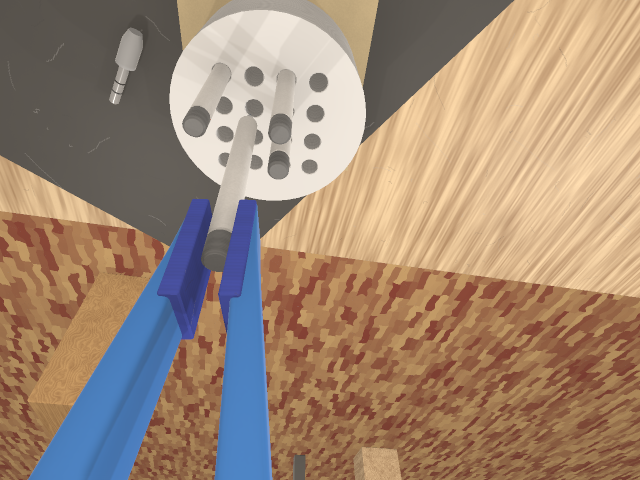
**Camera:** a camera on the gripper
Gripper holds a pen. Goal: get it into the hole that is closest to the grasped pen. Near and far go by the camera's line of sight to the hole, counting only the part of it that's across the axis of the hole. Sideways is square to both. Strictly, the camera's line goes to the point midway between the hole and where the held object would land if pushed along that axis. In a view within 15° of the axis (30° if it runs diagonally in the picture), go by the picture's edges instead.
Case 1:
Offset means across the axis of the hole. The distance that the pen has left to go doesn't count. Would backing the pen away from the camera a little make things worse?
No
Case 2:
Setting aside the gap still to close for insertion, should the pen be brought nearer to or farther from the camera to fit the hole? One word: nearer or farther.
farther
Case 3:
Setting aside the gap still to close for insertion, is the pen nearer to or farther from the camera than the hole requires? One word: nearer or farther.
nearer
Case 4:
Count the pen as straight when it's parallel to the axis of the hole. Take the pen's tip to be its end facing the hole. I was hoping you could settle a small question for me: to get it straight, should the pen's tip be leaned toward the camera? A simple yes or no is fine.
Yes
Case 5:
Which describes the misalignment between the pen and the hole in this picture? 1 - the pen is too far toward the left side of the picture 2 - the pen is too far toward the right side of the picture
1
